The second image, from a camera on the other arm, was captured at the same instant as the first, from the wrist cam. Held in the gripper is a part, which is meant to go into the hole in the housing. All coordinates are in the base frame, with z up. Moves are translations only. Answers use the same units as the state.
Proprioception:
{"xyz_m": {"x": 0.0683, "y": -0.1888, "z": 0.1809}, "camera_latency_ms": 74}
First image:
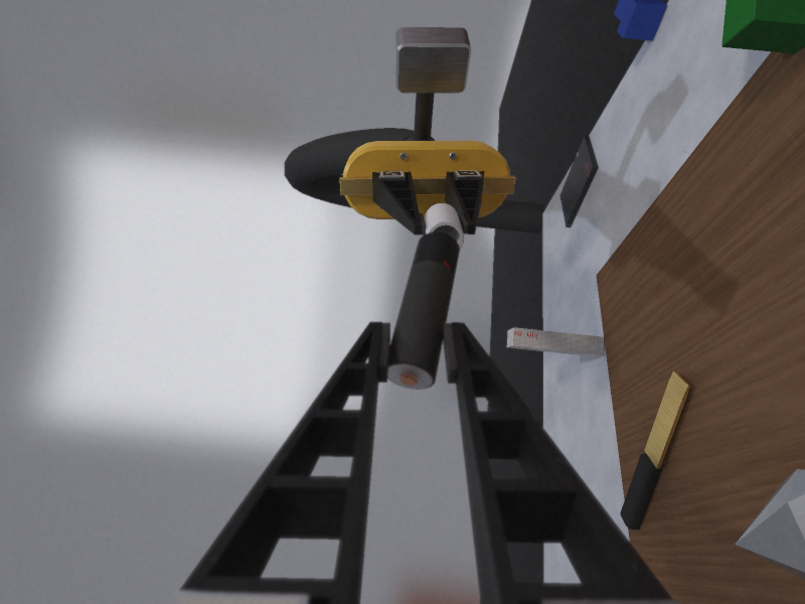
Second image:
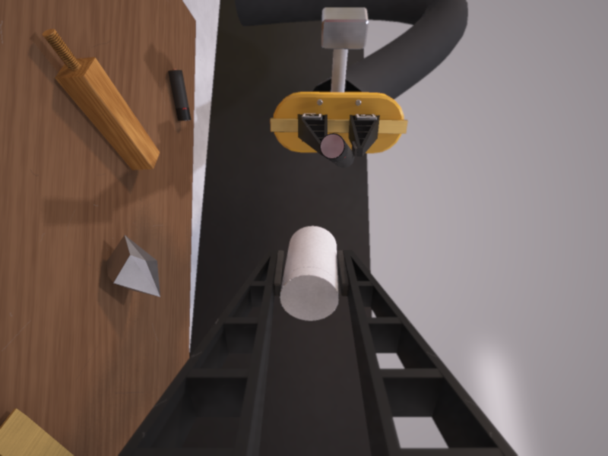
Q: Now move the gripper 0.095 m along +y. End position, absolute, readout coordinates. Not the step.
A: {"x": 0.0683, "y": -0.0938, "z": 0.1809}
